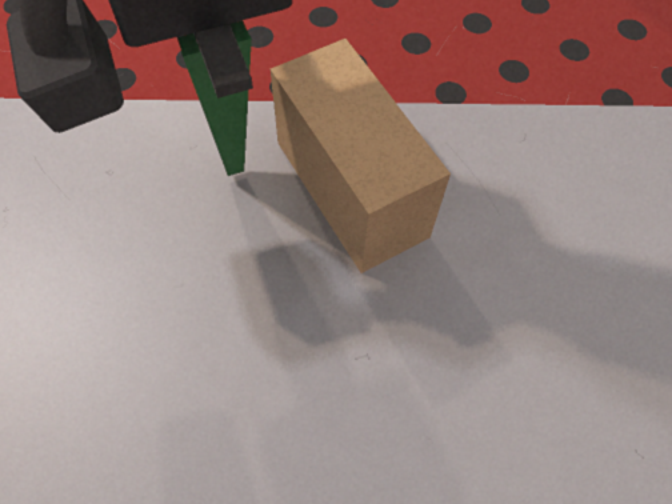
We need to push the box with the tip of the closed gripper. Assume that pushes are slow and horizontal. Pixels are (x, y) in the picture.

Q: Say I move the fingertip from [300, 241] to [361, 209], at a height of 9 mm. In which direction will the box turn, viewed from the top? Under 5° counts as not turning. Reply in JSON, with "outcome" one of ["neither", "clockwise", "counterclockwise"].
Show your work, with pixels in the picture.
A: In the picture, it goes mostly right.
The center of mass is at [353, 156]. Projected to the push's height, it's at [351, 179].
The push's line passes below the center of mass.
Pushing right, below the center of mass, turns it counterclockwise.
Answer: {"outcome": "counterclockwise"}
